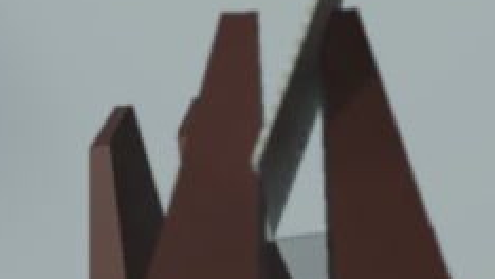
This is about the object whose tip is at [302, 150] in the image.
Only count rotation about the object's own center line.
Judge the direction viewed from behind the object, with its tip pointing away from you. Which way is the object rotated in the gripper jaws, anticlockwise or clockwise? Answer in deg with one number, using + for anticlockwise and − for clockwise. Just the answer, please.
-21.6
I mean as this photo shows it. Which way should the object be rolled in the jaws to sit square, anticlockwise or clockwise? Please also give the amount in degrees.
21.6° anticlockwise
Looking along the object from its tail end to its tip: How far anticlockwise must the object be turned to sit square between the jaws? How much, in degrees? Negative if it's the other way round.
+21.6
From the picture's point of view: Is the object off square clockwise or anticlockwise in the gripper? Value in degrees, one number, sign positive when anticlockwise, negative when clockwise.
-21.6
